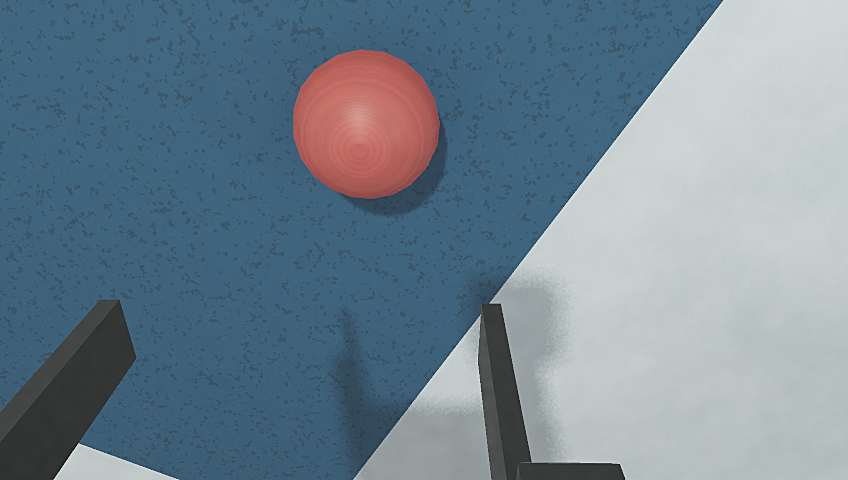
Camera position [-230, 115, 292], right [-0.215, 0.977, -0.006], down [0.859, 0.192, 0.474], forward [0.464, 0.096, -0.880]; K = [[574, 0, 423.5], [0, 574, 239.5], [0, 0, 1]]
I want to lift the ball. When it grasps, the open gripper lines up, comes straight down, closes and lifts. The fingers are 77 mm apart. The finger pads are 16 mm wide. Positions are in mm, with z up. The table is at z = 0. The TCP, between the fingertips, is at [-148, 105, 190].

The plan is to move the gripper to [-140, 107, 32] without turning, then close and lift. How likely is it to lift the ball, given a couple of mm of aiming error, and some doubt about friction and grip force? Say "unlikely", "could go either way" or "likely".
likely
